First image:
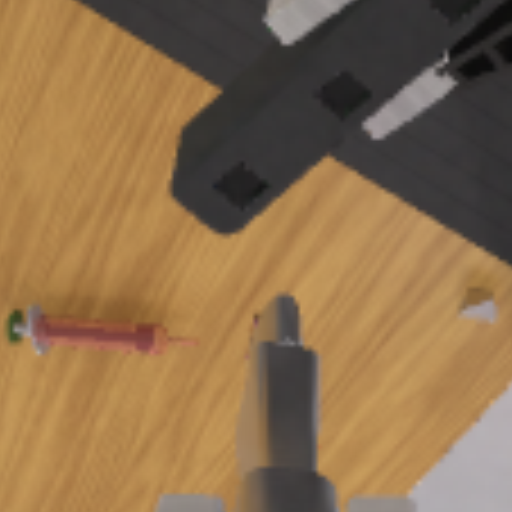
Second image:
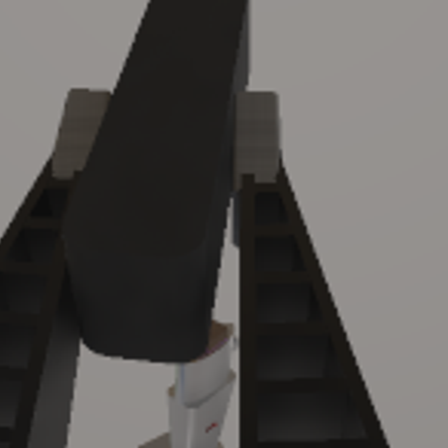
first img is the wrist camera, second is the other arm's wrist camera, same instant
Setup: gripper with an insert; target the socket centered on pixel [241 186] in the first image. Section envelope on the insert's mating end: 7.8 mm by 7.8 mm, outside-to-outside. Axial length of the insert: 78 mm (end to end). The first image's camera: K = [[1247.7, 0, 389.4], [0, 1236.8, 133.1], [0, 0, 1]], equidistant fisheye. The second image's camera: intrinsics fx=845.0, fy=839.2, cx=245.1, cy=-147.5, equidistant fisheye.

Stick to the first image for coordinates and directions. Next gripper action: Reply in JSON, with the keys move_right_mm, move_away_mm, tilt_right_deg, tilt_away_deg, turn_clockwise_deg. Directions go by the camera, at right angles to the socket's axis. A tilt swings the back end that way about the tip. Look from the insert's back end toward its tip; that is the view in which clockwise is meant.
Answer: {"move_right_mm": -8.3, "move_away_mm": 9.2, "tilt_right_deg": -2, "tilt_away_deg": 9, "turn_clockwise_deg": 33}
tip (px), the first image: (273,334)
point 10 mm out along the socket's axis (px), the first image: (239,209)
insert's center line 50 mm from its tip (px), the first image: (280,497)
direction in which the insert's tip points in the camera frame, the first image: [-0.10, -0.31, 0.95]
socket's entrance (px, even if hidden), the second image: (208,100)
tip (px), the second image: (208,328)
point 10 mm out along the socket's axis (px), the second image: (208,134)
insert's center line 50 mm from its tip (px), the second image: (195,441)
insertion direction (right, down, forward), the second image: [0.01, -0.95, -0.32]
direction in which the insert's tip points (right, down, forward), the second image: [0.10, -0.98, -0.18]
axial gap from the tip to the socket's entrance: 68 mm
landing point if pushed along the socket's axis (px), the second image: (203,133)
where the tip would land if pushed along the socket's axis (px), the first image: (281,153)
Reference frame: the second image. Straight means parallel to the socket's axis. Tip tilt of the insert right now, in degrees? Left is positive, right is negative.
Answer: -6°
